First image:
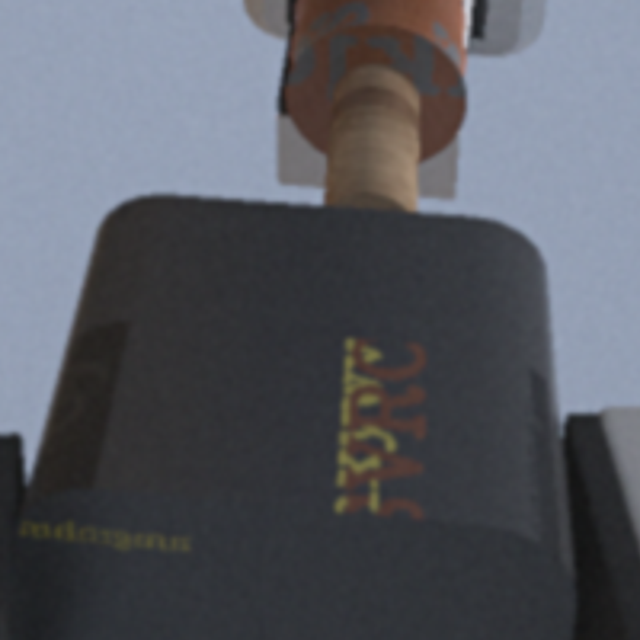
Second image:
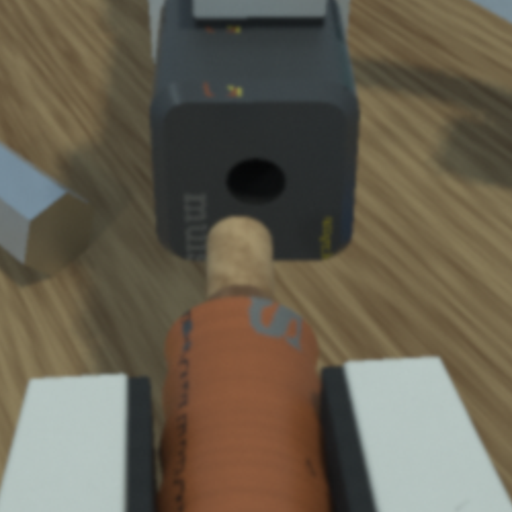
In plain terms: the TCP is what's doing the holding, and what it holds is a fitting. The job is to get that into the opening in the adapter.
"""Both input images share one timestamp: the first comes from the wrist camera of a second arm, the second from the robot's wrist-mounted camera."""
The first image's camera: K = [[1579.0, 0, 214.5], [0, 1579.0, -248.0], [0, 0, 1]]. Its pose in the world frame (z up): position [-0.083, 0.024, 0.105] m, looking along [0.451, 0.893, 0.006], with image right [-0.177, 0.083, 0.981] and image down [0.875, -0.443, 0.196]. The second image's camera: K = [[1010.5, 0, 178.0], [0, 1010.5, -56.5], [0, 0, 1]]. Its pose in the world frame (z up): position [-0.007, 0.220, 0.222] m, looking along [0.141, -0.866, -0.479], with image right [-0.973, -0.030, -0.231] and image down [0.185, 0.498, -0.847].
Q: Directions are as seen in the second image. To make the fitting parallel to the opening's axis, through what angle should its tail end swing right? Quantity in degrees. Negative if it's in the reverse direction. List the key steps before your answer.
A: Leading end at [239, 240]
30 mm back along its center line: [243, 455]
If it were straight, that would be at [243, 455]
The difference has a component of 0.0 px left
At about 9.97 px/mm, that's 0.0 / 9.97 = 0.0 mm
Its tail end leans asin(0.0 / 30) = 0° that way
Answer: 0

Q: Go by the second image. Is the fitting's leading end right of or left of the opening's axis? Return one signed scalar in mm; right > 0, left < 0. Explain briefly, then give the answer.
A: Leading end at [239, 240], opening at [255, 181]
Gap along the axis ≈ 14.2 mm
Pushed straight in, it lands at [238, 166]
Its miss has a component of 17.4 px left
Scale that way ≈ 7.17 px/mm
Offset = 17.4 / 7.17 = 2.4 mm
Answer: -2.4

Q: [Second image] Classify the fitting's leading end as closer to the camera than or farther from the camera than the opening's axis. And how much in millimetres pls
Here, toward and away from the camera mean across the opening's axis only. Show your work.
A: The second image: leading end at [239, 240], opening at [255, 181]
The first image: leading end at [369, 228], opening at [326, 331]
Let g be the gap along the axis, d the offset away from the second image's camera, and s the offset to the right in the second image
s ≈ -2.4 mm
In the second image it looks 7.1 mm out along the axis: 0.65 g + 0.76 d + 0.01 s = 7.1
In the first image it looks 2.9 mm across the axis (right is positive): -1.0 d - 0.02 s = 2.9
Solving: g = 14.3 mm, d = -2.9 mm
Answer: 2.9 mm closer
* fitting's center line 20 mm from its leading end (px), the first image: [376, 81]
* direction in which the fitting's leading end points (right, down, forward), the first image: [-0.12, 0.43, -0.89]
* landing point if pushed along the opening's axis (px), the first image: [362, 358]
